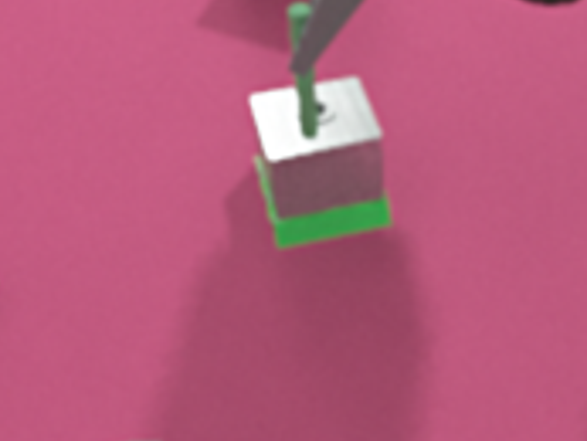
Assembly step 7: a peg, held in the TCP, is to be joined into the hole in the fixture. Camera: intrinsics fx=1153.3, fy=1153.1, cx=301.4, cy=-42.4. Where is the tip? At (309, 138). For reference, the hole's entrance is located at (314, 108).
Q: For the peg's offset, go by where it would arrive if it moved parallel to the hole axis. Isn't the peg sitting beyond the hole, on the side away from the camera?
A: No
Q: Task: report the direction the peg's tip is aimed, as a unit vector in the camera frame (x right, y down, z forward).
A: [0.07, 0.85, 0.53]
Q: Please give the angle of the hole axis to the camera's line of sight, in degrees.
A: 51°
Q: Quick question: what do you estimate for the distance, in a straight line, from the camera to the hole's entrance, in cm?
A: 33.4 cm
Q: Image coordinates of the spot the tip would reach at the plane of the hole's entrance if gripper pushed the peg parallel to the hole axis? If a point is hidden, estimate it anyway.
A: (310, 143)
